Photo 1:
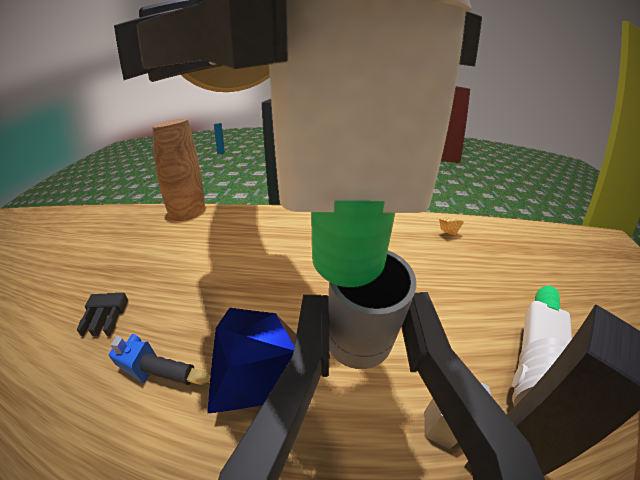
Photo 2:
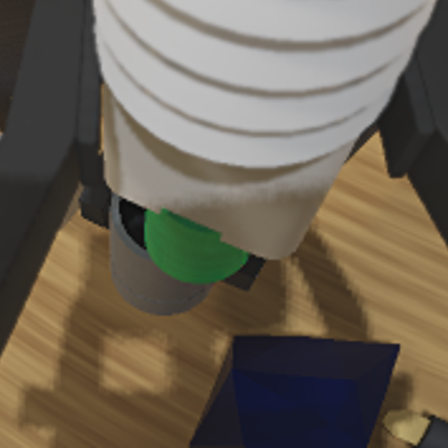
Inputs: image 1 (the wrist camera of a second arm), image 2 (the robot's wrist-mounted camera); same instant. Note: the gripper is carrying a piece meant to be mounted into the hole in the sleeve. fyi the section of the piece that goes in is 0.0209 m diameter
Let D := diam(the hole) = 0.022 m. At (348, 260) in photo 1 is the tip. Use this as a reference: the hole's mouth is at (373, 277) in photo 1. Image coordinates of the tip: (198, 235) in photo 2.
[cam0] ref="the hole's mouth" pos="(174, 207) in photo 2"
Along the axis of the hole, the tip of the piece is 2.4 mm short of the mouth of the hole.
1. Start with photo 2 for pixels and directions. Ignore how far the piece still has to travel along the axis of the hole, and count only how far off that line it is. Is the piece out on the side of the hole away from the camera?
No
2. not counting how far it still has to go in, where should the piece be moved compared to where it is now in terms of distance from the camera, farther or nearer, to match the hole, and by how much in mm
farther, 6.1 mm
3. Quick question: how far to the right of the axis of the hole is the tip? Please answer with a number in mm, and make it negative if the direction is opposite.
5.7
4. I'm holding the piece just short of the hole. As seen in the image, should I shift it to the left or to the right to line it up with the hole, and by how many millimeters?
To the left, 5.7 mm
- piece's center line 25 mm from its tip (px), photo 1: (355, 185)
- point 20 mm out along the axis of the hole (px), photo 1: (383, 222)
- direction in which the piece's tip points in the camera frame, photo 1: [0.00, 0.74, 0.67]
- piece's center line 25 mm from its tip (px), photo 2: (213, 180)
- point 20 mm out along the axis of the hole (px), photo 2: (182, 162)
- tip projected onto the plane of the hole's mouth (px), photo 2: (197, 240)
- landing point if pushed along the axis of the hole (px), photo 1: (347, 265)
